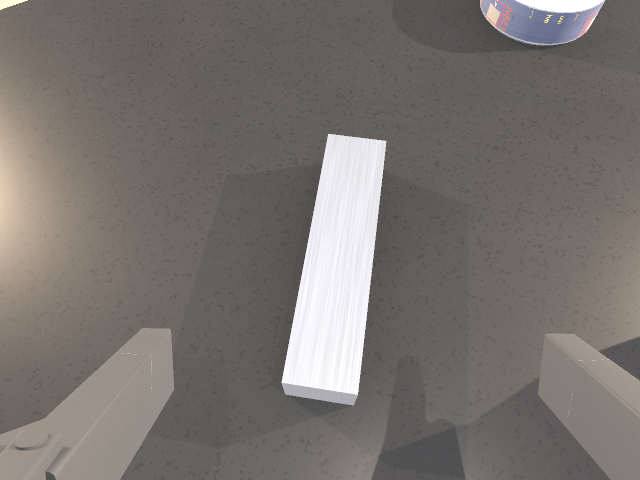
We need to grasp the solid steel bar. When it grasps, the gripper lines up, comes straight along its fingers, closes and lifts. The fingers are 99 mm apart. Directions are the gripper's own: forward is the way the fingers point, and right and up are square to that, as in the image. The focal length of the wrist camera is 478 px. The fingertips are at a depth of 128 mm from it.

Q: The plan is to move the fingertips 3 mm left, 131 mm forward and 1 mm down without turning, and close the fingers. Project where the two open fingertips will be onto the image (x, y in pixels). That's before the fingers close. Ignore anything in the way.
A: (241, 252) and (425, 254)

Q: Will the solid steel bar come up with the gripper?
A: Yes.

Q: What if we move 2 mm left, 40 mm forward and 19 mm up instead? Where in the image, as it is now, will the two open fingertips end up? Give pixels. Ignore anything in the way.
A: (199, 255) and (488, 258)

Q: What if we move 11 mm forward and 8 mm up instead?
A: (183, 317) and (526, 322)

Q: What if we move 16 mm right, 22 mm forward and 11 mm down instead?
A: (244, 361) and (556, 365)

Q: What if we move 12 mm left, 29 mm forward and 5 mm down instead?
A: (164, 334) and (463, 337)
